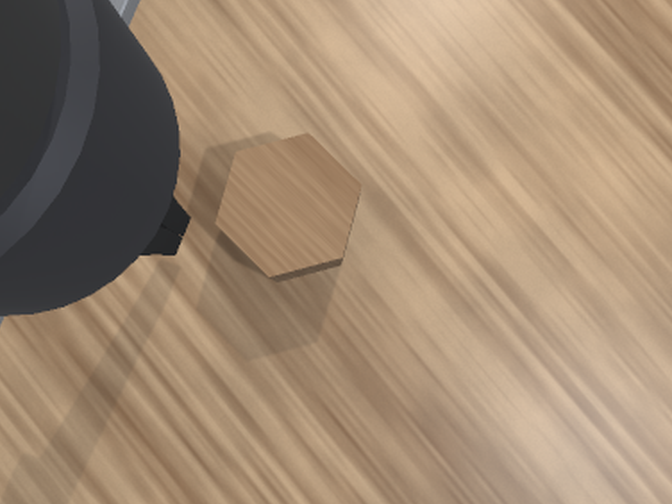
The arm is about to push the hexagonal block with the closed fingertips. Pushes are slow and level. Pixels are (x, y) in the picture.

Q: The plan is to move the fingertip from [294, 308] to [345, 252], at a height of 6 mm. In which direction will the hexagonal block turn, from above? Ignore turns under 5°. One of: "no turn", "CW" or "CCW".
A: CCW
